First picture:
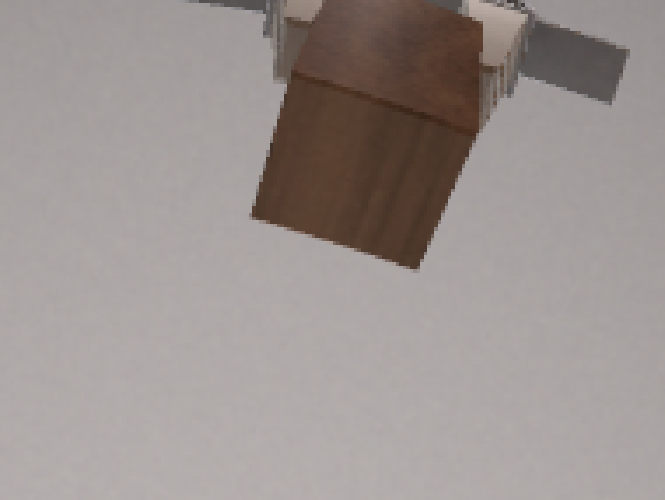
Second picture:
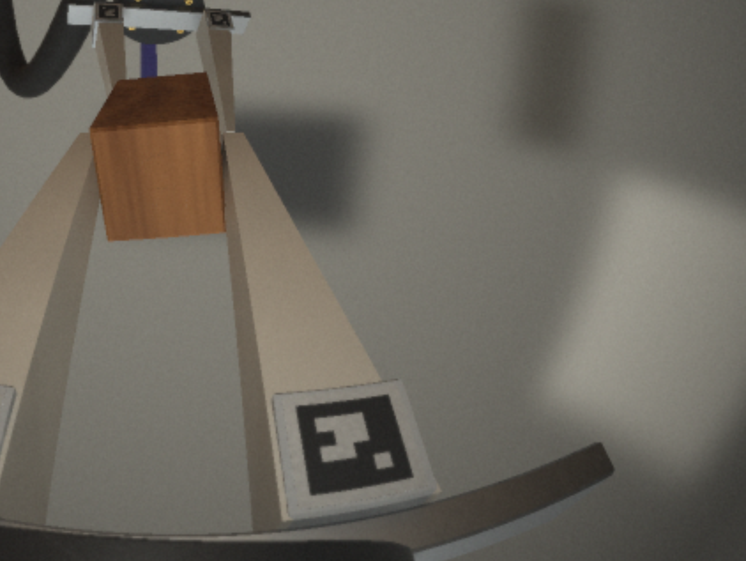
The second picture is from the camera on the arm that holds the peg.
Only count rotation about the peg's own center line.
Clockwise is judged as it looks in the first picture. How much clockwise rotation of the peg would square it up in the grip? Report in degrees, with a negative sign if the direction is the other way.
-5
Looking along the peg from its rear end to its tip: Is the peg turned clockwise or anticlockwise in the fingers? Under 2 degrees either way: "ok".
Anticlockwise
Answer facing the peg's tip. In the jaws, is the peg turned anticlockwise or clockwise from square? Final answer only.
Clockwise
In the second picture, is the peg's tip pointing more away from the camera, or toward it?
Away
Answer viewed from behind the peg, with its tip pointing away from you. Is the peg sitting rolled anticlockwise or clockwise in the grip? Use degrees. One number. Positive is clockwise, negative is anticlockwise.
-5
